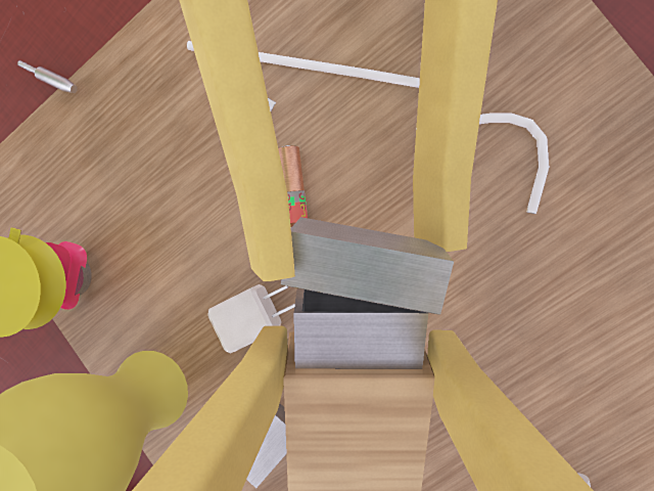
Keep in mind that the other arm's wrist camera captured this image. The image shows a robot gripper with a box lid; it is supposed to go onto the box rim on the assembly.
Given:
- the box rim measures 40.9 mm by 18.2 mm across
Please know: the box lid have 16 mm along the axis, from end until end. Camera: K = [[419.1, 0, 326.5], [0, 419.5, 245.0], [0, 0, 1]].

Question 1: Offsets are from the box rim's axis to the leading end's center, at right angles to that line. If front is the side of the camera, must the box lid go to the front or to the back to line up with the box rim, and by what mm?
To the back, 3.1 mm.

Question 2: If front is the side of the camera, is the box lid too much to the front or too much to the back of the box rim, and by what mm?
Too much to the front, 3.1 mm.

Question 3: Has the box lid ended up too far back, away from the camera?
No

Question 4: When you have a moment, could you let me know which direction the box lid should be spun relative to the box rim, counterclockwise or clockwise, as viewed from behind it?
Counterclockwise

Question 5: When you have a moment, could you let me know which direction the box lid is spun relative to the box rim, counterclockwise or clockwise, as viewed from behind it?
Clockwise

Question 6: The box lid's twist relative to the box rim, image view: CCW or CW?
CW

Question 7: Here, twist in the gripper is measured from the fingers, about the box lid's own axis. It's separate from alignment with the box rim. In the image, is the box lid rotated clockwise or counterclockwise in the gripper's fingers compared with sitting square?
clockwise

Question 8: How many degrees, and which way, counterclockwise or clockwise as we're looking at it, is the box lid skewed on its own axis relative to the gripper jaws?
26.5 degrees clockwise

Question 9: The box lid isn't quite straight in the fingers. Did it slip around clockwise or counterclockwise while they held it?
It slipped around clockwise, 26.5 degrees.

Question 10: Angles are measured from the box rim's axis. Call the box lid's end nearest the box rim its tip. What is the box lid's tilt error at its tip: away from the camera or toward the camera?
The tip is off by 8.6° toward the camera.

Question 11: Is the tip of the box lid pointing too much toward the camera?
Yes

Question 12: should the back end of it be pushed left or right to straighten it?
left
